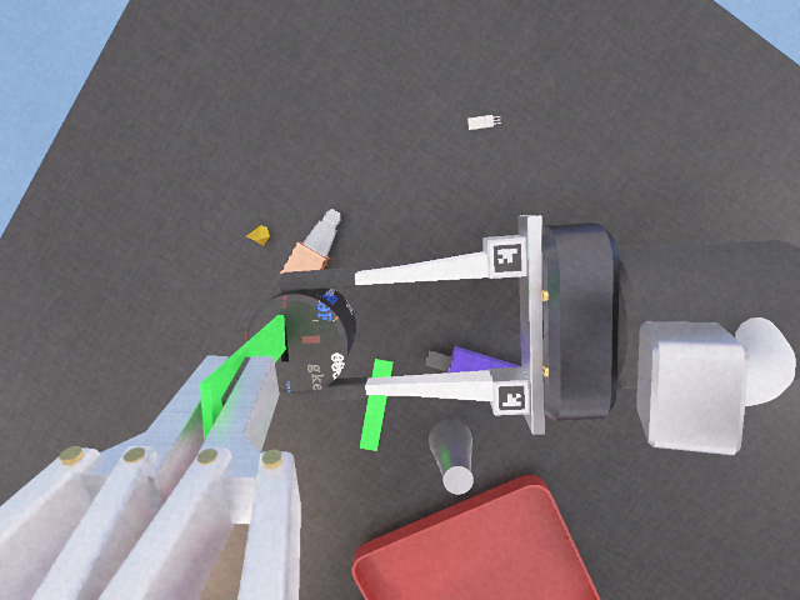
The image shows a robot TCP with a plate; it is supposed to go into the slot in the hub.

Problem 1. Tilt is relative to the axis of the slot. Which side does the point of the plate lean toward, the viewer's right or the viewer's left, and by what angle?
The viewer's left, 2.4°
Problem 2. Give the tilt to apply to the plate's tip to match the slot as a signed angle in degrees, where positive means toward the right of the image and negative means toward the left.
+2.4°
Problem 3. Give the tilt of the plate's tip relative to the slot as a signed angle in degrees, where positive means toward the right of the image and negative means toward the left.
-2.4°
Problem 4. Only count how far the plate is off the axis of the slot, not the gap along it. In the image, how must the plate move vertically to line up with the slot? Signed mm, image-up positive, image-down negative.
-5.6 mm
